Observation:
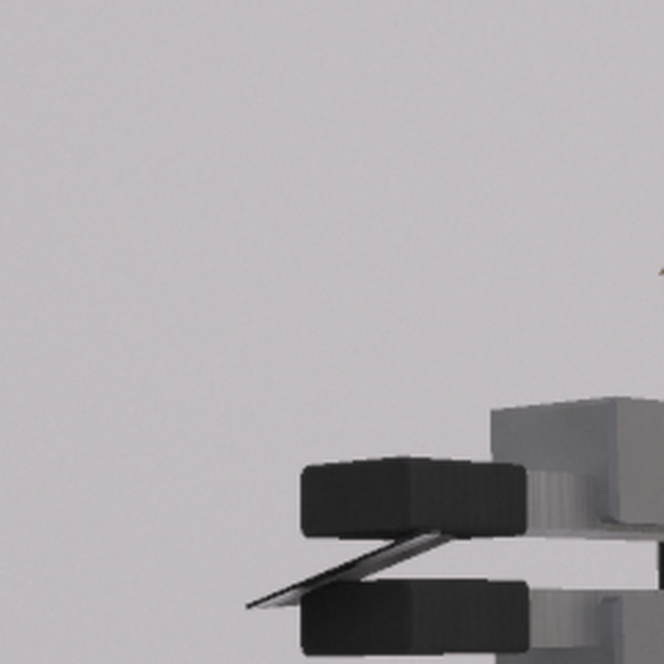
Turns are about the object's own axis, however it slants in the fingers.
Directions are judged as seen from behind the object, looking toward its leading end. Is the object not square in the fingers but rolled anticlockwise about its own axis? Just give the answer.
No
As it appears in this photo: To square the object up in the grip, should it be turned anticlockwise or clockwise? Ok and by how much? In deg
21° clockwise
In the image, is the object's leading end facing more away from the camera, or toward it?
Toward
